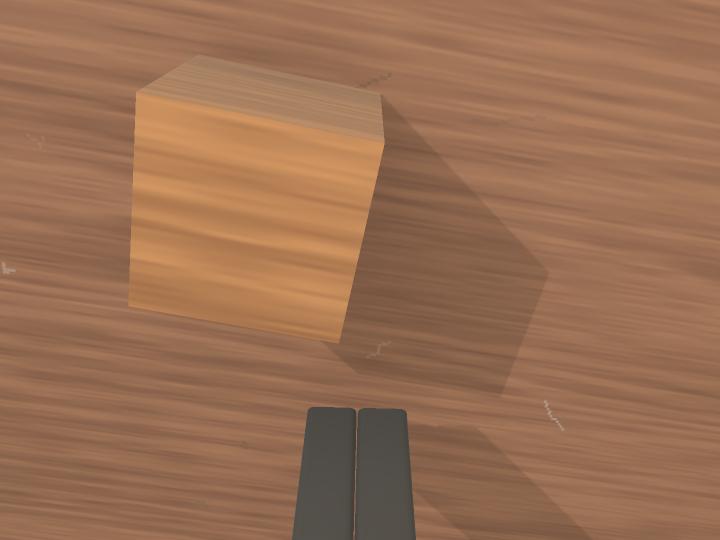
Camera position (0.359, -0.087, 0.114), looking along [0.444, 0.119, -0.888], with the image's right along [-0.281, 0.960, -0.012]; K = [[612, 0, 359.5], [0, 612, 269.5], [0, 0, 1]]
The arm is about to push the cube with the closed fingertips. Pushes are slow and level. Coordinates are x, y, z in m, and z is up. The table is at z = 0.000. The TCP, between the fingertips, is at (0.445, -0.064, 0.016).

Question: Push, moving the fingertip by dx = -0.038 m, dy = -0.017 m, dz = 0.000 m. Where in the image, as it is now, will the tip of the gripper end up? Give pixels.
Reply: (326, 255)

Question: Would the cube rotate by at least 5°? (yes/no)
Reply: yes
